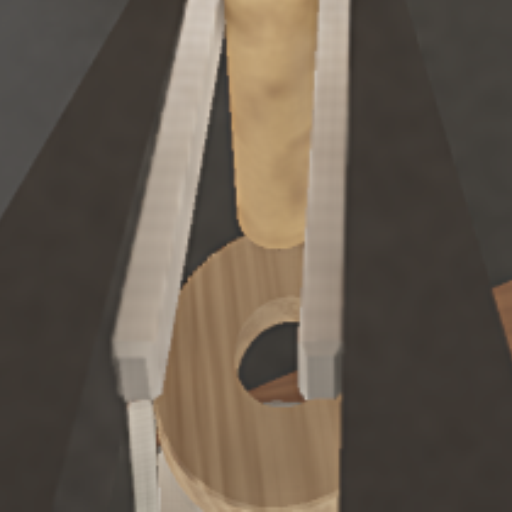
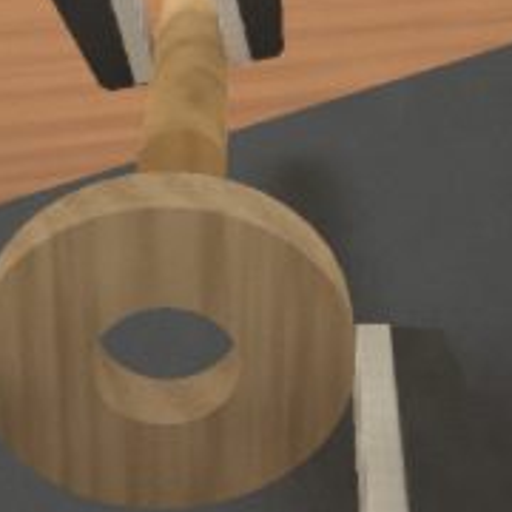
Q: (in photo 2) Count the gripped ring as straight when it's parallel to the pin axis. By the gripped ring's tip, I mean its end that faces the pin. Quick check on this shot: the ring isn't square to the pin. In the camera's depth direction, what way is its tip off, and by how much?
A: Toward the camera, 3.3°

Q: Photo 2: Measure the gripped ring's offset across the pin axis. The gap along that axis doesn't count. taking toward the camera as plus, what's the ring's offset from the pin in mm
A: -0.7 mm

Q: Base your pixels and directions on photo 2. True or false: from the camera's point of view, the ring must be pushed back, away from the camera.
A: False
